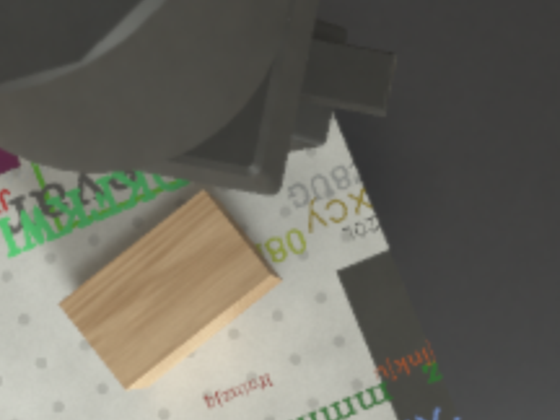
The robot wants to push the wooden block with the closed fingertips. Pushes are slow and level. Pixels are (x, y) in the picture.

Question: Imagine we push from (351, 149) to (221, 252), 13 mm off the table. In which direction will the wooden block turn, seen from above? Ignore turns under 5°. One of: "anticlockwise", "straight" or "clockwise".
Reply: straight
